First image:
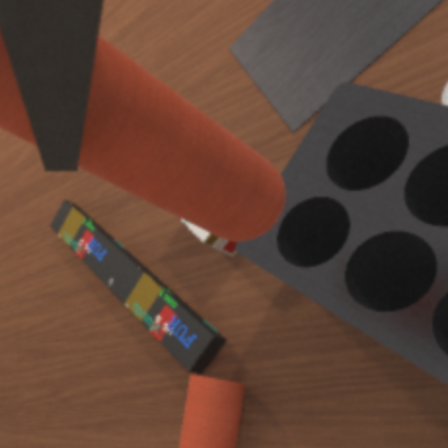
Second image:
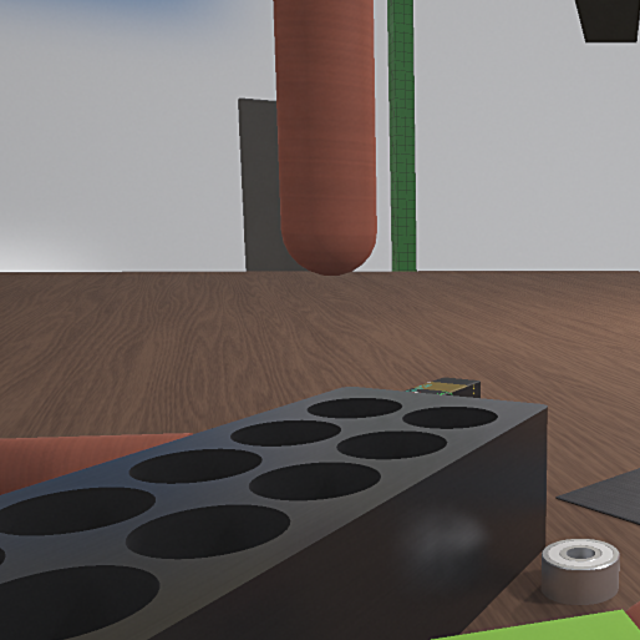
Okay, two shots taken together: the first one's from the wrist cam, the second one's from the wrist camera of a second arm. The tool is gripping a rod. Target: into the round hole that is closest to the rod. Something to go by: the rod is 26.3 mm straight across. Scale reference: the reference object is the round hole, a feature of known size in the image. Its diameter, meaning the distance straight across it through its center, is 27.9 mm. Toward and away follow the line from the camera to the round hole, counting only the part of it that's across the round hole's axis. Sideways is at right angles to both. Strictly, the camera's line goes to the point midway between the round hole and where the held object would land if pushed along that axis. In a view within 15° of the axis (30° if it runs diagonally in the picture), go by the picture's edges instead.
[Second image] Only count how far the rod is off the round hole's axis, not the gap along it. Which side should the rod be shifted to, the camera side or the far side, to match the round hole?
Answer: The far side, 2.9 mm.
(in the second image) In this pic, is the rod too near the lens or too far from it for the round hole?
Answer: Too near
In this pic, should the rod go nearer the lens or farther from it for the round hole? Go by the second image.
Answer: Farther
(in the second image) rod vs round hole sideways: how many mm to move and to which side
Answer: 5.9 mm, right
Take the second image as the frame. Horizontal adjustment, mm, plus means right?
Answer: 5.9 mm
